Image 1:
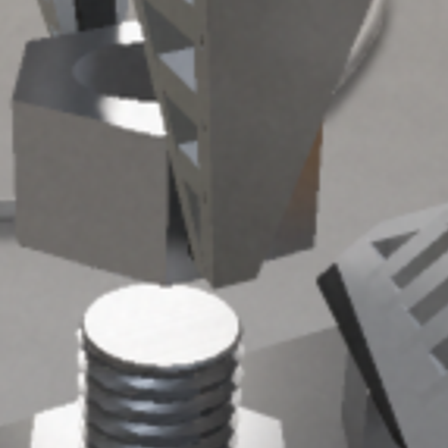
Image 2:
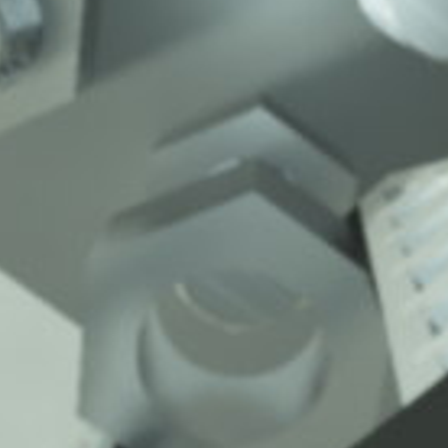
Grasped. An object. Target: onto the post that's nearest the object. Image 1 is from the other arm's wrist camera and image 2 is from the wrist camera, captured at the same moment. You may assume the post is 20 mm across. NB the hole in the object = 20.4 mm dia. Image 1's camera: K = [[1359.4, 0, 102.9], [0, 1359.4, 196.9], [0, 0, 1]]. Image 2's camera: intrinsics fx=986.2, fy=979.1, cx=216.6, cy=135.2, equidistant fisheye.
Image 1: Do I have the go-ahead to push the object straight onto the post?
Yes. It's lined up and straight, so guide it straight on.
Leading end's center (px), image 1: (164, 210)
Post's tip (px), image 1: (161, 322)
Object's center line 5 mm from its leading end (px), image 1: (165, 170)
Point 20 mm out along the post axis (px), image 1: (165, 169)
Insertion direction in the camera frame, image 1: [0.00, 0.90, 0.44]
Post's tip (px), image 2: (242, 264)
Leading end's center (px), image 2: (238, 302)
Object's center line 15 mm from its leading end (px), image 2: (233, 352)
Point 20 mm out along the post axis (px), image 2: (237, 317)
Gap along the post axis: 14.8 mm
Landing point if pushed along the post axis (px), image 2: (242, 264)
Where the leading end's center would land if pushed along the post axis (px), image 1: (161, 322)
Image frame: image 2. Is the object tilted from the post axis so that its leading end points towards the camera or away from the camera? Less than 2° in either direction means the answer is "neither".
neither
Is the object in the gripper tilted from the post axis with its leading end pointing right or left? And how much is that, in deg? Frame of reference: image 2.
Right, 0.1°
